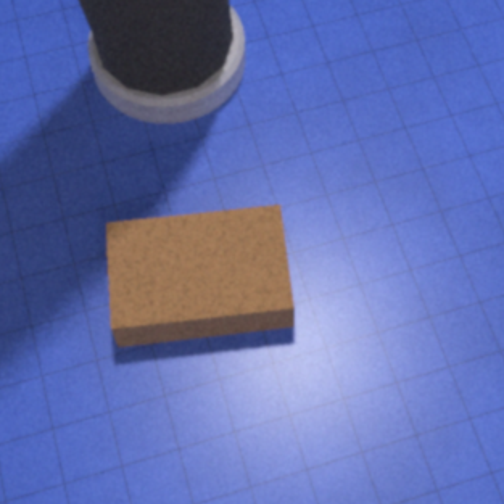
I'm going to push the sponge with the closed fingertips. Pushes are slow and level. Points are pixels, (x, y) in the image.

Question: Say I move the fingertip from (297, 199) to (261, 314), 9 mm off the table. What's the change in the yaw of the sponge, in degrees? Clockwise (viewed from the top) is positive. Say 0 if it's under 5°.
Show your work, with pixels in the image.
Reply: In the image, it goes mostly down.
The center of mass is at (200, 275).
The push's line passes right of the center of mass.
Pushing down, right of the center of mass, turns it clockwise.
Answer: 42
